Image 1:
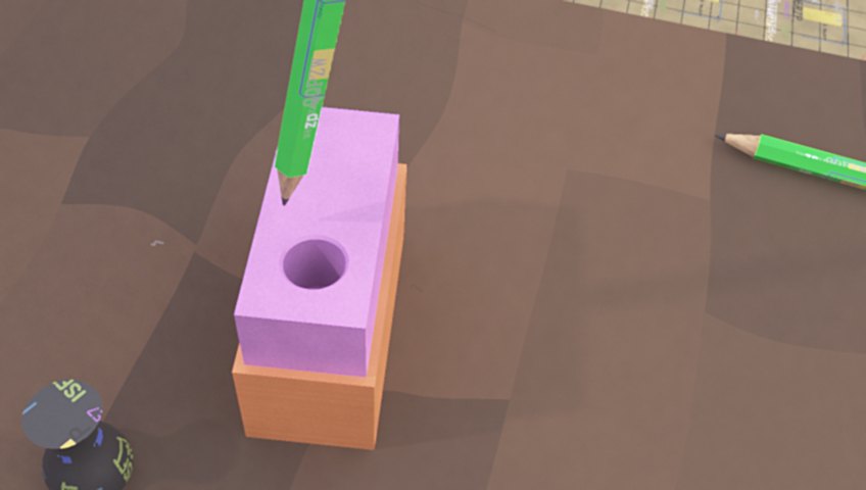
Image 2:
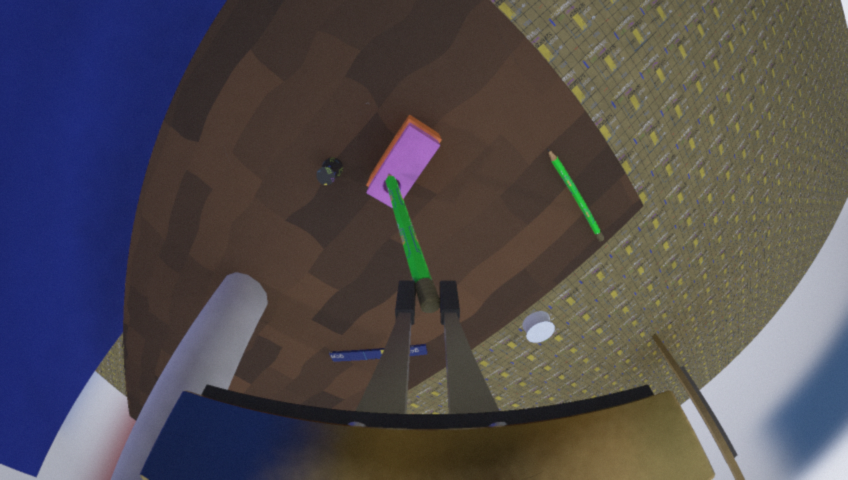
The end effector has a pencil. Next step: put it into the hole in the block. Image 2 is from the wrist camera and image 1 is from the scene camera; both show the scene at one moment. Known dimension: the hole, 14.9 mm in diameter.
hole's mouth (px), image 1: [314, 262]
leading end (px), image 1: [284, 204]
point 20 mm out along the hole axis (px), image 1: [310, 207]
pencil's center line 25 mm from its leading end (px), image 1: [298, 130]
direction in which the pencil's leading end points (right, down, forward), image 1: [-0.24, 0.61, 0.75]
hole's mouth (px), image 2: [391, 186]
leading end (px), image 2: [388, 173]
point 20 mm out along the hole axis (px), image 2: [390, 194]
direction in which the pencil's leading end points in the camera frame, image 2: [-0.22, -0.52, 0.82]
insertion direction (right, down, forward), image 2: [-0.05, -0.47, 0.88]
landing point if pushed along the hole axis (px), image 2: [389, 171]
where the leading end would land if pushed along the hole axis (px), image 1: [286, 224]

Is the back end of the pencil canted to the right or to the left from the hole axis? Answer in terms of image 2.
right

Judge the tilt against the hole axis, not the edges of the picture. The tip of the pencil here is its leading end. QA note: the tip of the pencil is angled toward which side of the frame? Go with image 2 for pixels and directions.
Left

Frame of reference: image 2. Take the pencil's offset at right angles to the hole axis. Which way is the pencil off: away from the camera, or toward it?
toward

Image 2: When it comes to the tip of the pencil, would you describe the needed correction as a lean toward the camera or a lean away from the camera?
Away

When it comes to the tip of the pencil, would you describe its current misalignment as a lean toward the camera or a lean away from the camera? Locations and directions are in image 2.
Toward

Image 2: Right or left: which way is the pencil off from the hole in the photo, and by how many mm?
Left, 4.5 mm

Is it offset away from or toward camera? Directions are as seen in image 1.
Away

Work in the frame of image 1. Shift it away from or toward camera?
Toward
